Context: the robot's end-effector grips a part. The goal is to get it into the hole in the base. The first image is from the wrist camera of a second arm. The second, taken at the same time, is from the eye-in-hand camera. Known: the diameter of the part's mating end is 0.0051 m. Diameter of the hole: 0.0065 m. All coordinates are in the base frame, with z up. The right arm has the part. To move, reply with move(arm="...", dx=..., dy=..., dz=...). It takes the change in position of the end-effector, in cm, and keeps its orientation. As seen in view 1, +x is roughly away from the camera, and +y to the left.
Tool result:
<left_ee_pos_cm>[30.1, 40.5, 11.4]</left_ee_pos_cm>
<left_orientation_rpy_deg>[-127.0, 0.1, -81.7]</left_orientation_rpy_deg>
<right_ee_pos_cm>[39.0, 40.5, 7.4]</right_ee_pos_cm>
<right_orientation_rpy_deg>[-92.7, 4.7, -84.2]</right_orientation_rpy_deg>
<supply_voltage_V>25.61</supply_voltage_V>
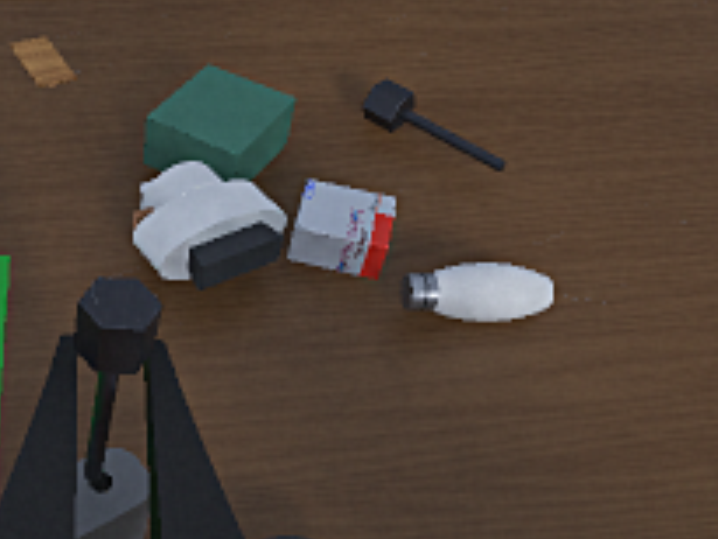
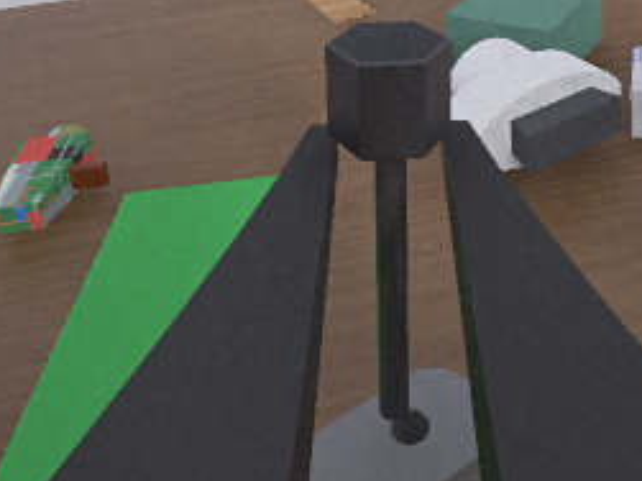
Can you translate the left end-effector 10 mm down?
move(arm="left", dx=0.0, dy=0.0, dz=-1.0)

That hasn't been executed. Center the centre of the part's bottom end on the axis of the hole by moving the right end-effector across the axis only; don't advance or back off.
move(arm="right", dx=0.0, dy=-0.2, dz=0.0)

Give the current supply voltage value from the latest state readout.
25.61 V
